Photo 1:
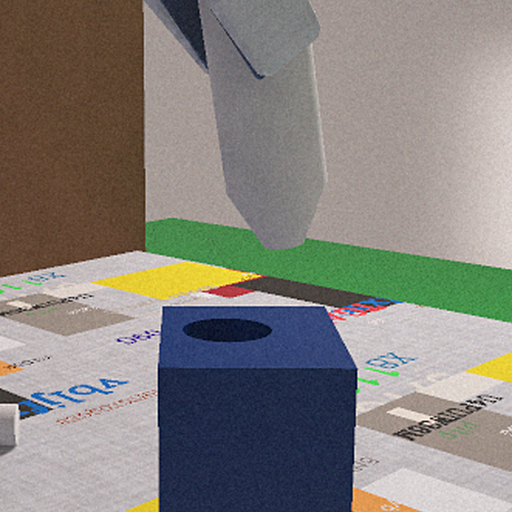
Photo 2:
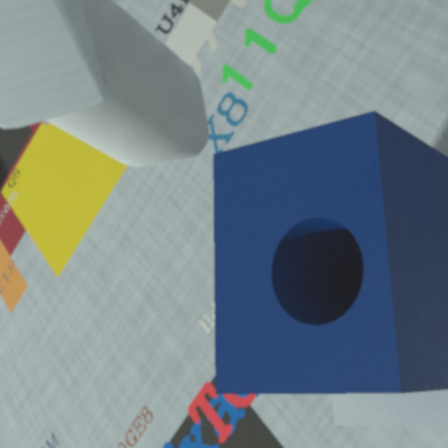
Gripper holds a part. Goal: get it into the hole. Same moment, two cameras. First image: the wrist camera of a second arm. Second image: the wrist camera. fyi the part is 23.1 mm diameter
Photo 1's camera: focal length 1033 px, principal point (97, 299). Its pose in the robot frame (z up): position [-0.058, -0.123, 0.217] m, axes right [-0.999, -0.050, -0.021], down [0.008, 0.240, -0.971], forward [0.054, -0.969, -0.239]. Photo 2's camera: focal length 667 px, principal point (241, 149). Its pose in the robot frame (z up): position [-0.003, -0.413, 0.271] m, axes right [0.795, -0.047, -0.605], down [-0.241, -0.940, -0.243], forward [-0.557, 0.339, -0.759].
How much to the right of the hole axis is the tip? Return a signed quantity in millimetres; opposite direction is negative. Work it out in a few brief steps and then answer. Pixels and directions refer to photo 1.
Tip at (284, 243), hole at (227, 329)
Gap along the axis ≈ 28.4 mm
Pushed straight in, it lands at (281, 359)
Its miss has a component of 54.7 px to the right
Scale that way ≈ 3.99 px/mm
Offset = 54.7 / 3.99 = 13.7 mm
So: 13.7

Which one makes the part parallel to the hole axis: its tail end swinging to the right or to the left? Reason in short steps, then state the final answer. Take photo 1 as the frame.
Tip at (284, 243)
30 mm back along its center line: (267, 116)
If it were straight, that would be at (286, 113)
The difference has a component of 19.7 px to the left
At about 4.49 px/mm, that's 19.7 / 4.49 = 4.4 mm
Its tail end leans asin(4.4 / 30) = 8° that way, so its tip points to the right
So: Right

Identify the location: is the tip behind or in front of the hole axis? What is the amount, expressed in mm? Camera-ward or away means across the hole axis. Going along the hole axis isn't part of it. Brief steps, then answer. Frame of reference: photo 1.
Photo 1: tip at (284, 243), hole at (227, 329)
Photo 2: tip at (189, 137), hole at (315, 270)
Let g be the gap along the axis, d the offset away from photo 1's camera, and s the offset to the right in photo 1
s ≈ 13.7 mm
In photo 1 it looks 20.4 mm out along the axis: 0.96 g + 0.27 d - 0.01 s = 20.4
In photo 2 it looks -21.9 mm across the axis (down is positive): 0.98 d + 0.21 s = -21.9
Solving: g = 28.5 mm, d = -25.3 mm
So: 25.3 mm in front

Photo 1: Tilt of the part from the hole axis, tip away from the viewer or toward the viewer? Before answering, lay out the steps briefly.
If it were straight, the part would be seen about 79° from end-on
It's seen about 73° from end-on
Its tail end leans 79 - 73 = 6° toward the viewer, so its tip points away from the viewer
So: Away
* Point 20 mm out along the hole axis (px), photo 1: (227, 256)
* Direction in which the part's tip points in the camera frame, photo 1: [0.18, 0.93, 0.31]
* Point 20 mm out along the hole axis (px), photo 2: (262, 259)
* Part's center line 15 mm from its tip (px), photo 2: (148, 108)
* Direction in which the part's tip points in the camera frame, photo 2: [0.47, 0.36, 0.80]
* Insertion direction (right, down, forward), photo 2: [0.60, 0.24, 0.76]
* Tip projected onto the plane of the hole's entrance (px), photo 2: (266, 167)
